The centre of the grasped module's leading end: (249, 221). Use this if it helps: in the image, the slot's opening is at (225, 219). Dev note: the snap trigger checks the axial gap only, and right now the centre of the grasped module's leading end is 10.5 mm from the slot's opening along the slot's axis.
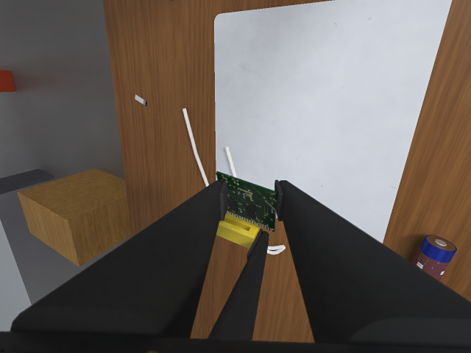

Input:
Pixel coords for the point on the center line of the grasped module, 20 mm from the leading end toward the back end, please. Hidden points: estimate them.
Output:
(248, 207)

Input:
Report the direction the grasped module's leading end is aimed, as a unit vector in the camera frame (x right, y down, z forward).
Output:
[0.10, 0.61, 0.78]

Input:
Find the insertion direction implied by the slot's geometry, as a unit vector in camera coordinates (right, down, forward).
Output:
[0.04, 0.73, 0.68]

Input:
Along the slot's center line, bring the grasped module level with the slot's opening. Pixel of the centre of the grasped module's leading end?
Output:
(249, 229)

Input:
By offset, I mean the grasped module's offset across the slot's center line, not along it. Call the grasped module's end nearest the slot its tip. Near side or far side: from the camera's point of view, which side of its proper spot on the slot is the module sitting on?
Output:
Near side

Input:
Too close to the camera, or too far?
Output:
Too close.

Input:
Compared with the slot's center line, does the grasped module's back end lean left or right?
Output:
left

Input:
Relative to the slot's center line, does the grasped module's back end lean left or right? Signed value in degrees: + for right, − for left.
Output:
-4

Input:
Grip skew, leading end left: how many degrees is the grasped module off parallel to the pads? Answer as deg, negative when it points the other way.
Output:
-3

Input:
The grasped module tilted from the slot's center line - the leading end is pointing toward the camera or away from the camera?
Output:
away

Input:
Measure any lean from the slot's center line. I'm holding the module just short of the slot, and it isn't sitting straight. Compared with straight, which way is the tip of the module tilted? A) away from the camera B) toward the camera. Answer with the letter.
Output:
A

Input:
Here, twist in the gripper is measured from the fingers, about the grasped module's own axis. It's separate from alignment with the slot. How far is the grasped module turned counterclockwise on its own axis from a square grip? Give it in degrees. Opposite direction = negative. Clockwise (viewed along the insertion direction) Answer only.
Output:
-25
